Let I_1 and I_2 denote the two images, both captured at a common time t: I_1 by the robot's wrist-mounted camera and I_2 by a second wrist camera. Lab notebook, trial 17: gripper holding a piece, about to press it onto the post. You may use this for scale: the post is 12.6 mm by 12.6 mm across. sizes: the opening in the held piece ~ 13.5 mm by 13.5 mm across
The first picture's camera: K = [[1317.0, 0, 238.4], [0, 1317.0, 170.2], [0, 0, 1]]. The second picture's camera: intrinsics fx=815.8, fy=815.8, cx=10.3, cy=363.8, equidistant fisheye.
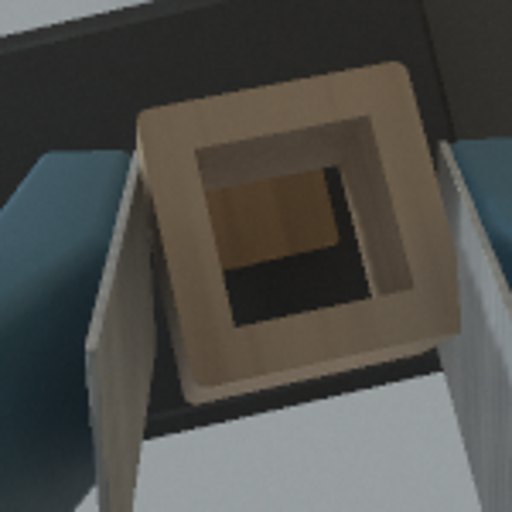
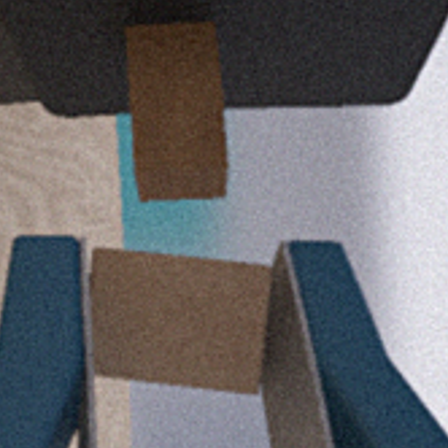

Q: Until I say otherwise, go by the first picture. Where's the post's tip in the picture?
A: [259, 191]
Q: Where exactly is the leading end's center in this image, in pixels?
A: [280, 256]
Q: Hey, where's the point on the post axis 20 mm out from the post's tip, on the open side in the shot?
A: [257, 175]
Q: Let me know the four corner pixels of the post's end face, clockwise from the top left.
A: [179, 142], [308, 111], [339, 241], [209, 271]
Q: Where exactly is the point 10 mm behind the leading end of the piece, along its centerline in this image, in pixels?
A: [295, 232]
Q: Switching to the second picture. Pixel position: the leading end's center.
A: [182, 265]
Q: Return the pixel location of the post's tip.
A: [182, 185]
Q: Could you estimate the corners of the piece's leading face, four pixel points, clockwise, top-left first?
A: [91, 245], [273, 265], [257, 281], [109, 265]
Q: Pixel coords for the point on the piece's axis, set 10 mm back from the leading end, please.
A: [174, 343]
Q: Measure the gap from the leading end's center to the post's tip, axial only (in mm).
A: 13.2
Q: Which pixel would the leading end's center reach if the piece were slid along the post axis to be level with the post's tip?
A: [177, 167]
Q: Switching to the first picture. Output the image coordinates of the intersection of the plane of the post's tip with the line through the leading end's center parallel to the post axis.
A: [279, 258]
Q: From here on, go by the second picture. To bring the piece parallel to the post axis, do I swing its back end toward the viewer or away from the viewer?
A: Toward
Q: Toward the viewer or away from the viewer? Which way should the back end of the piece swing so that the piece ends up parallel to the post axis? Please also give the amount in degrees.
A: 8° toward
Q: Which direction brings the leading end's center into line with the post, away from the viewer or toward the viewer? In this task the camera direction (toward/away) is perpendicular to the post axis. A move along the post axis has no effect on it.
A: Away
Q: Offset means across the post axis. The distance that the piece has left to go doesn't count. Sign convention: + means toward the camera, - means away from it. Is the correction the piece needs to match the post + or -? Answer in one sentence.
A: The correction is -.
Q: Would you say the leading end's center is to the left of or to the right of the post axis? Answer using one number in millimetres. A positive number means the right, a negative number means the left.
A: -0.4
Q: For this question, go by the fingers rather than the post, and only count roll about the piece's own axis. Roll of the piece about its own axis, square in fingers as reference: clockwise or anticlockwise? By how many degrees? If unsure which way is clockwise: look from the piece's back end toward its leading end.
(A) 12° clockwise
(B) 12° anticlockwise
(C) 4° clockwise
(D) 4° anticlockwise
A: B
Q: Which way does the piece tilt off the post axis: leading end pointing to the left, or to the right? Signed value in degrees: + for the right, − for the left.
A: 8
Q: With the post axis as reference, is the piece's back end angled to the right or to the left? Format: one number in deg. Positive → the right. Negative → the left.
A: -8
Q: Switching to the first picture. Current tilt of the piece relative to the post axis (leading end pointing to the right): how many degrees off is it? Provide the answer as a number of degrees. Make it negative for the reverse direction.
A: -6
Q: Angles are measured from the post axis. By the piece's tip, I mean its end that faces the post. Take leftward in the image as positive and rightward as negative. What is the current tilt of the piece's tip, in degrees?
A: 6°
